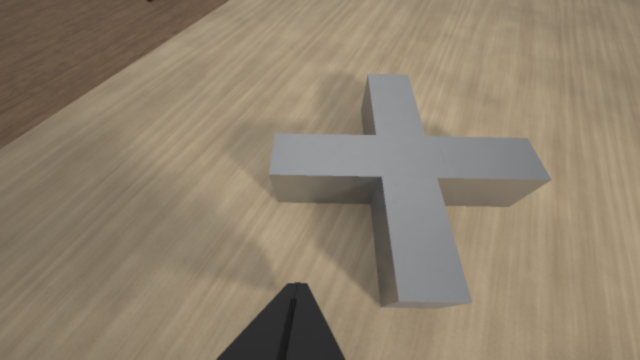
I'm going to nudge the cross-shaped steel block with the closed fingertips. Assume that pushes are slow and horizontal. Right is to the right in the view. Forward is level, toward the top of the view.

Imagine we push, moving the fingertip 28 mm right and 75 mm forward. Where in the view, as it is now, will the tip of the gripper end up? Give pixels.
[347, 164]

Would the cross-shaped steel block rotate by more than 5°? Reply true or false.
true

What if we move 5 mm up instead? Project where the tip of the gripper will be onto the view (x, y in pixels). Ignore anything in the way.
[296, 297]

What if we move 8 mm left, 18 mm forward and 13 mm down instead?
[286, 265]

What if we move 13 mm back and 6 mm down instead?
[297, 331]

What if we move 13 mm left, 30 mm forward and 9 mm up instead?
[273, 229]
